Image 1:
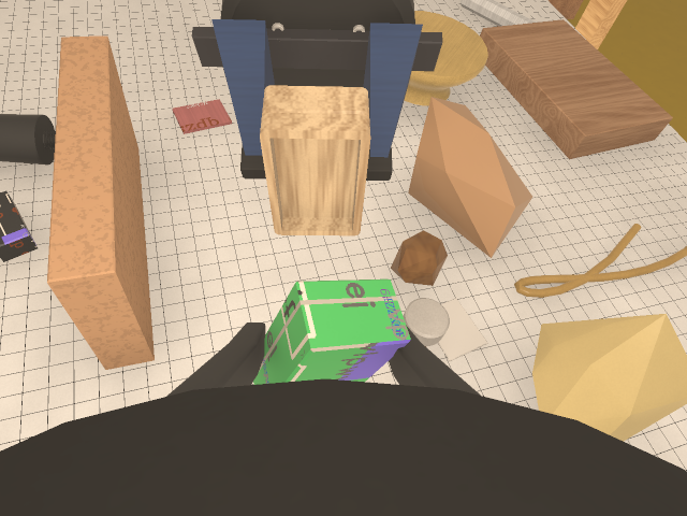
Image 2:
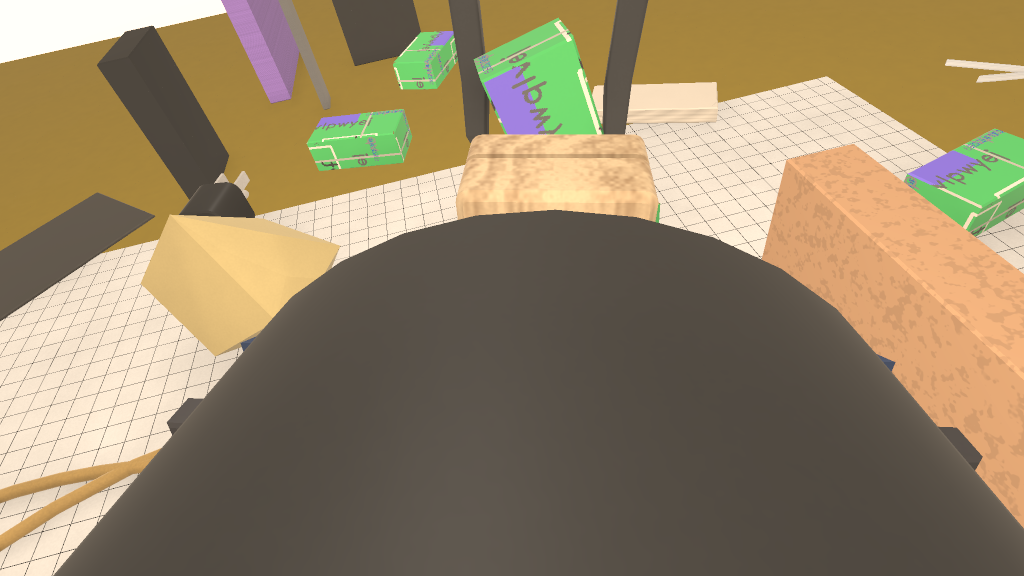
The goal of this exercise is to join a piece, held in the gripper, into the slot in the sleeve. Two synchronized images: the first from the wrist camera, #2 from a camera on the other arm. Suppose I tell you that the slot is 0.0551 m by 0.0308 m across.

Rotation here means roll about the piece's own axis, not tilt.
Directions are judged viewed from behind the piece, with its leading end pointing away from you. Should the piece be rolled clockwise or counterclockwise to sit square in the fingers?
counterclockwise
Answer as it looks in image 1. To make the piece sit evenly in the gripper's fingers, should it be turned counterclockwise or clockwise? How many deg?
20° counterclockwise
